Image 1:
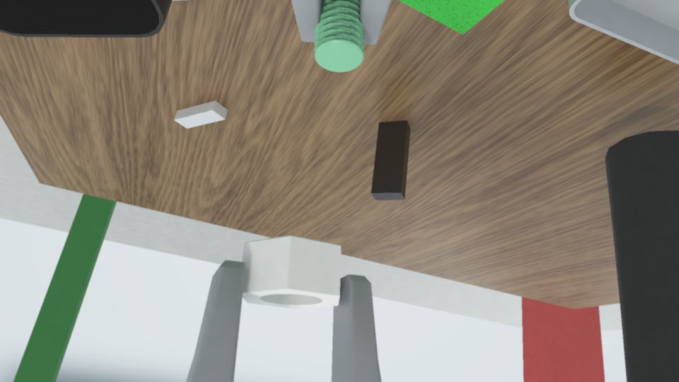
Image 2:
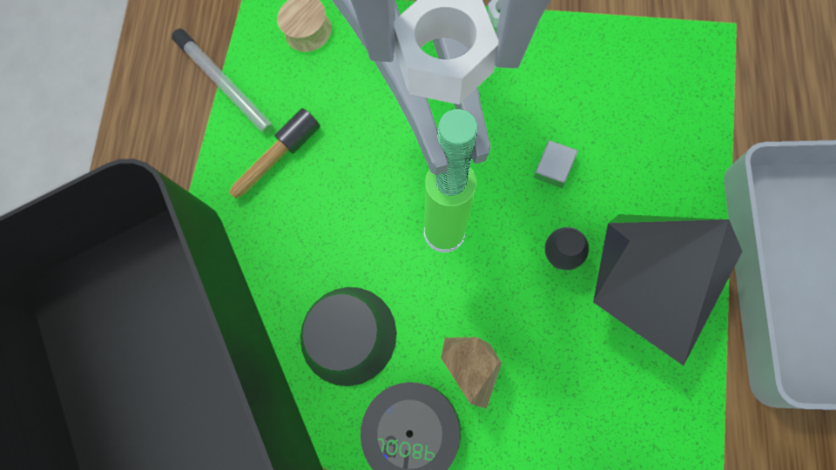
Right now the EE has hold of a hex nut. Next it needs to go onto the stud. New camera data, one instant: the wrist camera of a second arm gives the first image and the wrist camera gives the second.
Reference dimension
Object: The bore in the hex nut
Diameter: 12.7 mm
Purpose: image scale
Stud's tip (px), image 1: (339,57)
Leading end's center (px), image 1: (294,250)
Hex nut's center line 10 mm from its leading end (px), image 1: (291,298)
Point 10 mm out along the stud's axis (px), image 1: (337,93)
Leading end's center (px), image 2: (443,62)
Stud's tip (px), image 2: (458,125)
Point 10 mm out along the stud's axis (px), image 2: (460,109)
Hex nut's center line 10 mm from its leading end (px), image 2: (445,33)
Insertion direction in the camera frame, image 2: [0.01, 0.29, 0.96]
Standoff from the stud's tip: 45 mm
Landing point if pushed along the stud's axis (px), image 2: (438,150)
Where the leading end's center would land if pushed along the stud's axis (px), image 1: (305,72)

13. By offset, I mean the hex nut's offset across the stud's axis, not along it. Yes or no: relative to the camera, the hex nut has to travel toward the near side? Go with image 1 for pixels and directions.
Yes

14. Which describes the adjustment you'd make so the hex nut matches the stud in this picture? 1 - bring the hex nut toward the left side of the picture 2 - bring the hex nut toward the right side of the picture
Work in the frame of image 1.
2

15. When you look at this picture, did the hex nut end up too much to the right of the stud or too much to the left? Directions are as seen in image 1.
left

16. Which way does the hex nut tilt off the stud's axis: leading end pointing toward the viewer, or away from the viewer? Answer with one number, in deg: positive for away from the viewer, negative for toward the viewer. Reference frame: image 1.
+1

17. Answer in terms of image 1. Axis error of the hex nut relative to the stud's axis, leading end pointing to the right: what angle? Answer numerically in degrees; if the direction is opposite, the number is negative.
0

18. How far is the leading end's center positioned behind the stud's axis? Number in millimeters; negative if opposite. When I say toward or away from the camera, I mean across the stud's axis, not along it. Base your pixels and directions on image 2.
-9

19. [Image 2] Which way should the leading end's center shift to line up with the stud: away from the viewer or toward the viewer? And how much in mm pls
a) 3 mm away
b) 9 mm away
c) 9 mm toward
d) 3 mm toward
b
